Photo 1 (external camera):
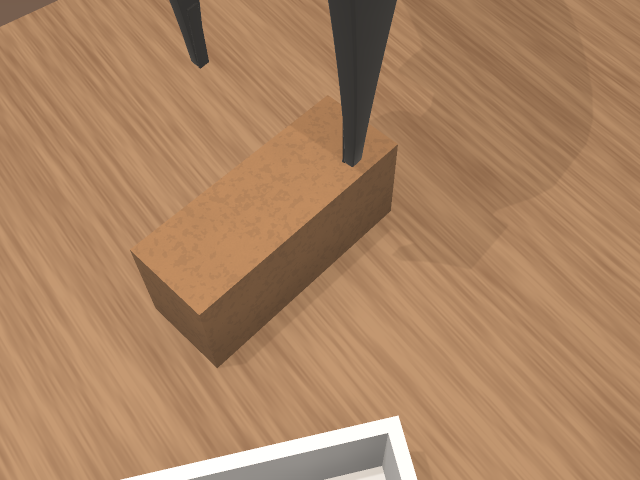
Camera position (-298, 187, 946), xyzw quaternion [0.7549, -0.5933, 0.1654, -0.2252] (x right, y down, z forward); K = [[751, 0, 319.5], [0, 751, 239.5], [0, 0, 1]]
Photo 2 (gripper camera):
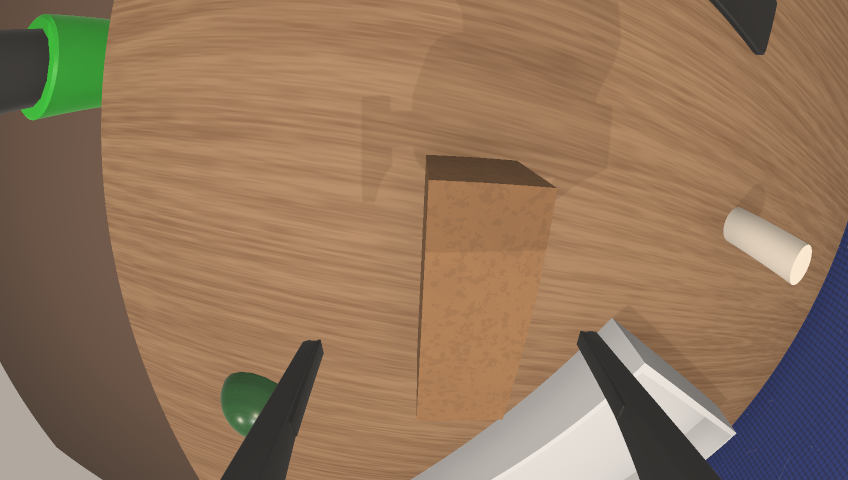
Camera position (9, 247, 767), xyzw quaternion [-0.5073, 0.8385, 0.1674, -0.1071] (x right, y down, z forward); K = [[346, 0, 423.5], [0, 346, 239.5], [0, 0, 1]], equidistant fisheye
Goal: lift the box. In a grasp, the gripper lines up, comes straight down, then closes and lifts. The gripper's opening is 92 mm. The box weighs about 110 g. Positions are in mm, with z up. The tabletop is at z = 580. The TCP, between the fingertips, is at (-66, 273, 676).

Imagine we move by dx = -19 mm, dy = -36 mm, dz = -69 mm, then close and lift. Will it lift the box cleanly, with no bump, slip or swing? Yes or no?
No

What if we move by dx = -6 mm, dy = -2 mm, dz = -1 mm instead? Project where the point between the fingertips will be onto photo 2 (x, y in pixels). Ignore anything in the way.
(466, 353)

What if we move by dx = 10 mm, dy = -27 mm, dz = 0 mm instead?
(516, 292)

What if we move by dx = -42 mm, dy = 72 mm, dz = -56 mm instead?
(365, 374)

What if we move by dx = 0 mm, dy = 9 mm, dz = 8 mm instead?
(431, 371)

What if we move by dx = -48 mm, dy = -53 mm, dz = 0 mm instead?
(616, 366)

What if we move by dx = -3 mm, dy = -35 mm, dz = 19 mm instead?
(568, 345)

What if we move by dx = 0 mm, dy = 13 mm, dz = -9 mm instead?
(421, 342)

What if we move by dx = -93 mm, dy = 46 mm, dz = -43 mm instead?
(443, 424)
